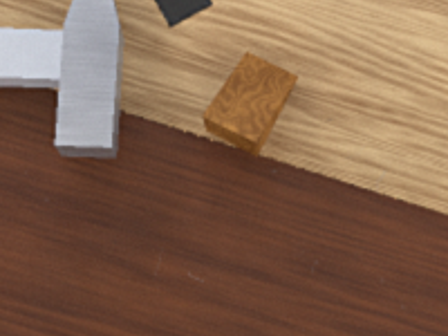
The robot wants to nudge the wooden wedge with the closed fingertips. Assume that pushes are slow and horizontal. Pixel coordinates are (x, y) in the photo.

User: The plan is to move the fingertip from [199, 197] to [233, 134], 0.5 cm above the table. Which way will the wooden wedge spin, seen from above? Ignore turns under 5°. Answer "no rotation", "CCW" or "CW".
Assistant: no rotation

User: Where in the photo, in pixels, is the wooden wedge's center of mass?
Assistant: [245, 110]

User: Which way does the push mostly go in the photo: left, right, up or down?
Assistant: up
